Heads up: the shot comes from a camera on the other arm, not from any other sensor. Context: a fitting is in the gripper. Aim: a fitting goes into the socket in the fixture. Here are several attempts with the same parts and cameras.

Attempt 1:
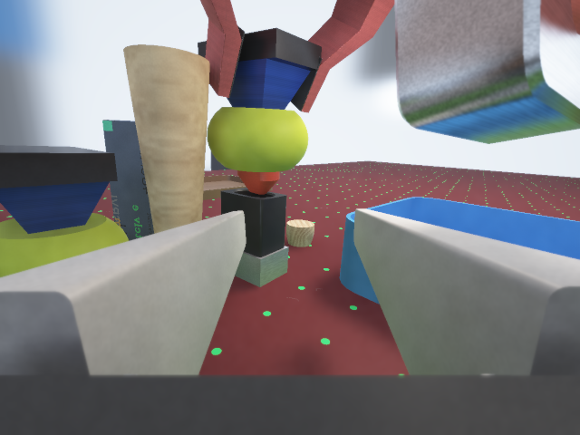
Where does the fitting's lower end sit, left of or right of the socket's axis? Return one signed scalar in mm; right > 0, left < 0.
2.8
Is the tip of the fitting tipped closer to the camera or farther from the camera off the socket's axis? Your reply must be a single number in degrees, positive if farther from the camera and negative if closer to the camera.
5.0
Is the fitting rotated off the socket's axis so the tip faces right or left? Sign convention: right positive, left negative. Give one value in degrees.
0.9
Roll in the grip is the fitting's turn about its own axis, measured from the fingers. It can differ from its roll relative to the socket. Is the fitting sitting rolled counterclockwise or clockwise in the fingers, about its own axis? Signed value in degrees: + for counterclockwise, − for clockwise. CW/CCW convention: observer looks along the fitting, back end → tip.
18.1
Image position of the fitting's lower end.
[258, 192]
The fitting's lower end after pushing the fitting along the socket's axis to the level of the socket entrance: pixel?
[258, 195]
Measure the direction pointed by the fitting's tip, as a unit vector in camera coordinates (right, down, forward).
[-0.05, 0.94, 0.34]

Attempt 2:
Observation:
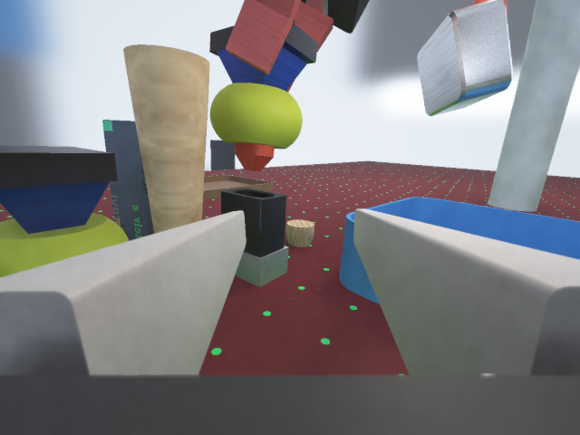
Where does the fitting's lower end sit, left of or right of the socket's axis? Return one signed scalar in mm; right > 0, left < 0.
-0.9
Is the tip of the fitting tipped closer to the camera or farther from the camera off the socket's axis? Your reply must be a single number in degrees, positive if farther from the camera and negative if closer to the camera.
-3.9
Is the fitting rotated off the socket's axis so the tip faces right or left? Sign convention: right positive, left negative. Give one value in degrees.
-4.0
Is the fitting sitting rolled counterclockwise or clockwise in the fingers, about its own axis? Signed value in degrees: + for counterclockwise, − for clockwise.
-29.6
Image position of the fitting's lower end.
[252, 170]
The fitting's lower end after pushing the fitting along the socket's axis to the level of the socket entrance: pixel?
[252, 191]
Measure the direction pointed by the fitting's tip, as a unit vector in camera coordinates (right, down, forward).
[-0.11, 0.98, 0.18]

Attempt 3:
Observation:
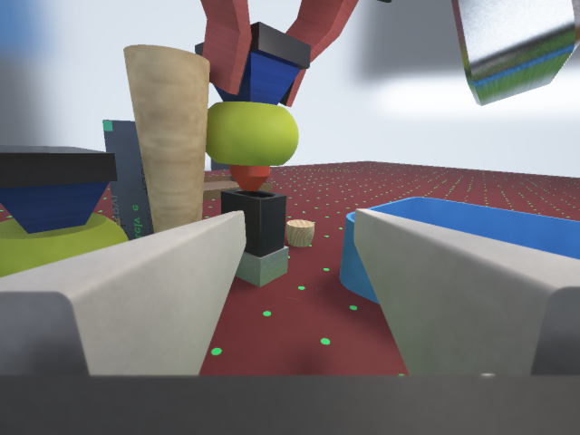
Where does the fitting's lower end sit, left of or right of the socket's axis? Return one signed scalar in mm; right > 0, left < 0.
-2.7
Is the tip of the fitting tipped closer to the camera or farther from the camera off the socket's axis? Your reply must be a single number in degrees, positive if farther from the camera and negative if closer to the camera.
0.0
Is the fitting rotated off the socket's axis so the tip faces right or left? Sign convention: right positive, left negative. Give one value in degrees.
0.0
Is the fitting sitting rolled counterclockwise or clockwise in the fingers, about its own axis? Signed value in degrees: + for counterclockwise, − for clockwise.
-6.0
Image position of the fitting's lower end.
[249, 189]
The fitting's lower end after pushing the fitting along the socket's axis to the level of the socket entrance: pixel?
[249, 194]
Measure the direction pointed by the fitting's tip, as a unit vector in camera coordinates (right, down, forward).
[-0.05, 0.96, 0.26]
